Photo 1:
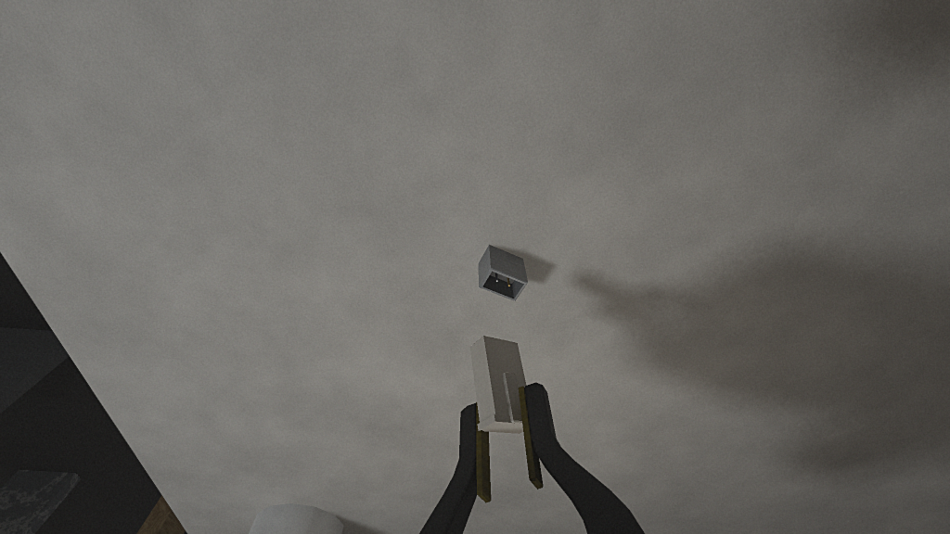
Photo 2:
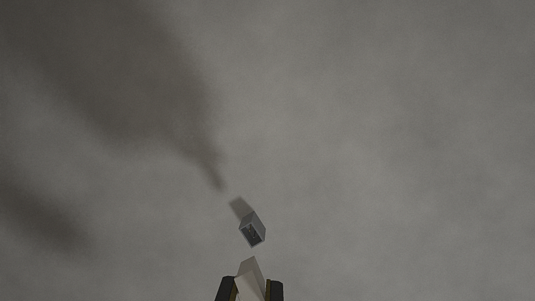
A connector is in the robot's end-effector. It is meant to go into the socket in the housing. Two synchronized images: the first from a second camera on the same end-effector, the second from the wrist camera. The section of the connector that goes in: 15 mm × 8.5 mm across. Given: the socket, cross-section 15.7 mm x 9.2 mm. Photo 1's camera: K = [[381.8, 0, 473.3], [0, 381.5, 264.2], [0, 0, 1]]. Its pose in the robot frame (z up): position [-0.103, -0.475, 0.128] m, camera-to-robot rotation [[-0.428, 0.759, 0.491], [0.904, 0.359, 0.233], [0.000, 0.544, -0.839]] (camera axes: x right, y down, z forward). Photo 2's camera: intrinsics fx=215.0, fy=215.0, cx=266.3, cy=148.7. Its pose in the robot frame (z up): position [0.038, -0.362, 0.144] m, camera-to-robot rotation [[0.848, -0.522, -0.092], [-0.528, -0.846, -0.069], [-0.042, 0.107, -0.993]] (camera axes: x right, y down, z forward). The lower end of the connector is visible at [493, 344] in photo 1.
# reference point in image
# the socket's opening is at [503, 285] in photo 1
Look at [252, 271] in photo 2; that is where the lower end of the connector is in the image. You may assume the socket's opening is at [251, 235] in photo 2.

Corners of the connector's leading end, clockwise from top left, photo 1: [469, 346], [483, 334], [517, 342], [503, 352]
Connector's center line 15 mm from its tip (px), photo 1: [500, 384]
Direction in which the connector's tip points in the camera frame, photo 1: [-0.12, -0.77, 0.62]
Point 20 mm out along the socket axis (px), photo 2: [247, 250]
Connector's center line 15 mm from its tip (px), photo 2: [251, 281]
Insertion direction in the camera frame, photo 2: [0.04, -0.11, 0.99]
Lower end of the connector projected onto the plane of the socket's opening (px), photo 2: [258, 239]
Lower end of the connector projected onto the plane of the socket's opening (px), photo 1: [490, 285]
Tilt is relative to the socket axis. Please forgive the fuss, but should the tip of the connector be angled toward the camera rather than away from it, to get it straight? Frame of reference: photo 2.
Yes
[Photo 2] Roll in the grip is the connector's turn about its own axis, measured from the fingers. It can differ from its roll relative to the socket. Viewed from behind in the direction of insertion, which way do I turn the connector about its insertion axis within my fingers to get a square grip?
Clockwise
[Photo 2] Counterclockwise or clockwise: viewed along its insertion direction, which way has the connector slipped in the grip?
It has slipped counterclockwise in the grip.
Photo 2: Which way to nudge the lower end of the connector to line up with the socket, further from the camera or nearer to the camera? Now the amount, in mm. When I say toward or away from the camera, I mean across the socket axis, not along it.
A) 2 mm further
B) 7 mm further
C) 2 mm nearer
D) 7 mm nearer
C
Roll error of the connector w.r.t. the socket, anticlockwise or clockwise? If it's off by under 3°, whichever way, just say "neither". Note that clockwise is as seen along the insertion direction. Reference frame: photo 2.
Clockwise
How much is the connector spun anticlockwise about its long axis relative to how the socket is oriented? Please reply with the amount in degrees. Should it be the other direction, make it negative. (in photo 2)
-7
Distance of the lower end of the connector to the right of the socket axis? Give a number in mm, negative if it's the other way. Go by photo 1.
-6
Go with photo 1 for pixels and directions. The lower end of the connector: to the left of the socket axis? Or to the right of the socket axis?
Left
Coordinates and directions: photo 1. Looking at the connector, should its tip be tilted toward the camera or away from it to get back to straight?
away
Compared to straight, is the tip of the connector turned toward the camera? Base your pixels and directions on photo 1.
Yes
